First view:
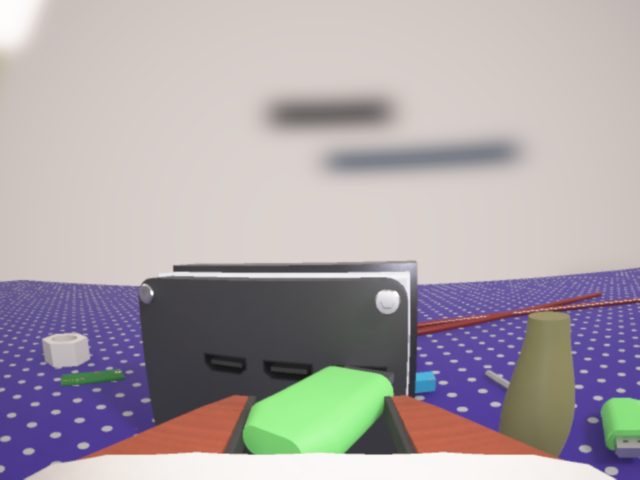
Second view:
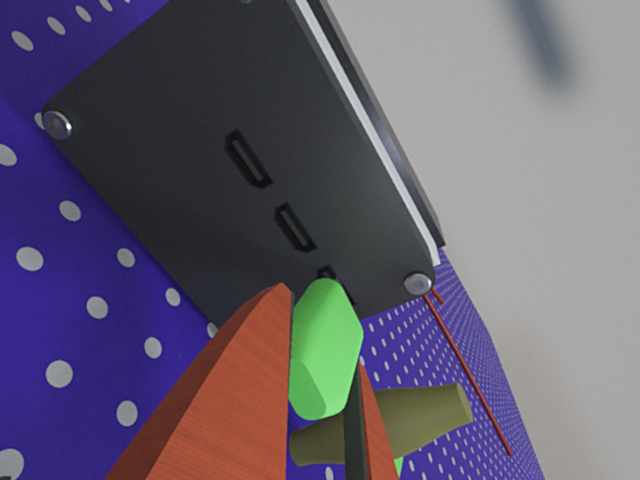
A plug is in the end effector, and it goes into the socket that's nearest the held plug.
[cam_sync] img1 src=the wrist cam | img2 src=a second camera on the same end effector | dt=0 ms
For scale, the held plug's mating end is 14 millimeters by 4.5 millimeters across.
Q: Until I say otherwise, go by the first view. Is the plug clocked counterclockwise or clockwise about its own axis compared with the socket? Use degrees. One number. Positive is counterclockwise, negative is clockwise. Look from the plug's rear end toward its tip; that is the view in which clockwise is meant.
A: -2
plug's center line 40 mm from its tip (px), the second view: [304, 382]
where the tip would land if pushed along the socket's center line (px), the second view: [341, 295]
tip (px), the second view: [341, 300]
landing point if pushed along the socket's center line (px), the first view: [370, 373]
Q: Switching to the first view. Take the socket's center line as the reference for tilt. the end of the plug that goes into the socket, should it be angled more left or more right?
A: left
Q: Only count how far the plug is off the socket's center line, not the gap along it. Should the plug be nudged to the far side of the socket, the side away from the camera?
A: Yes
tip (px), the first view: [369, 376]
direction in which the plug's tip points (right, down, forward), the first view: [0.51, 0.04, 0.86]
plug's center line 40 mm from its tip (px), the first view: [278, 442]
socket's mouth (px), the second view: [334, 288]
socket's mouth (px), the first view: [359, 375]
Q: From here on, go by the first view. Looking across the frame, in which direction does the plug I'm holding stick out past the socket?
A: To the right.
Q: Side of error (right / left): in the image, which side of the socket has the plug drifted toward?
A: Right
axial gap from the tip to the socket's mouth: 2.1 mm
